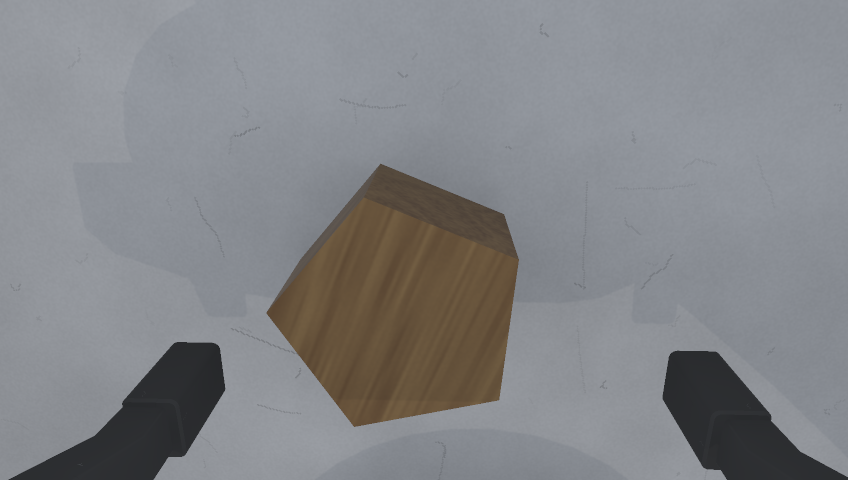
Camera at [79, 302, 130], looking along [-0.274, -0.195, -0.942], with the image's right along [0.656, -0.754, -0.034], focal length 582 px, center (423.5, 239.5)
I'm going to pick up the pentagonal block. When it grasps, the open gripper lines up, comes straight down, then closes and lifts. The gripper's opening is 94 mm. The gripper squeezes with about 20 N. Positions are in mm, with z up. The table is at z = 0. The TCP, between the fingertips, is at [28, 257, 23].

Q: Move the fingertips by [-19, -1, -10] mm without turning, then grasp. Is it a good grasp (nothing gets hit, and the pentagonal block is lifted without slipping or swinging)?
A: No.

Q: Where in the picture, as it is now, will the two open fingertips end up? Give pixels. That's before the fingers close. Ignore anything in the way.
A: [199, 397] and [590, 405]

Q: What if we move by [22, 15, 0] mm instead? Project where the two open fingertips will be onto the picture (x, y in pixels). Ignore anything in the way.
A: [224, 254] and [700, 260]
